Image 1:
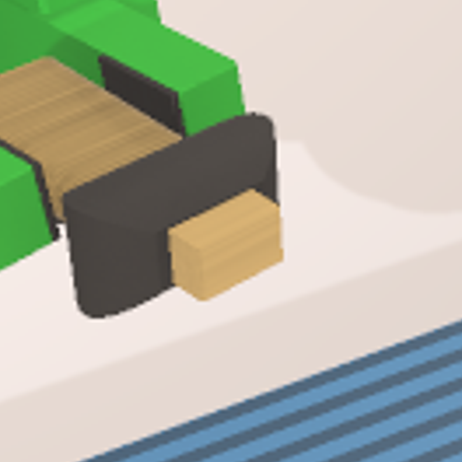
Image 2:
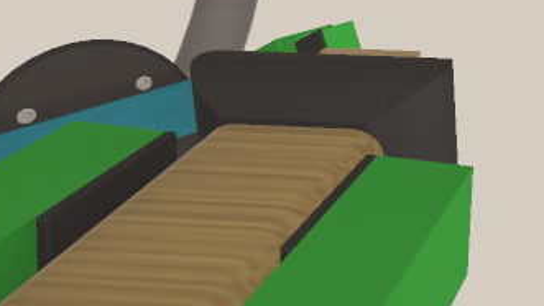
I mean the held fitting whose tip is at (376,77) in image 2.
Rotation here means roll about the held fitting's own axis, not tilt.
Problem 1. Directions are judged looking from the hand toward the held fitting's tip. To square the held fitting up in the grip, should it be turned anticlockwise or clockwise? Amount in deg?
Clockwise, 4 deg
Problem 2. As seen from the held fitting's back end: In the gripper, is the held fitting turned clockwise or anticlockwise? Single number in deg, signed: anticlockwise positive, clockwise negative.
4
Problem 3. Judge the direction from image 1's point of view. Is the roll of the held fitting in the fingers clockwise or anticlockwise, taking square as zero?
Clockwise
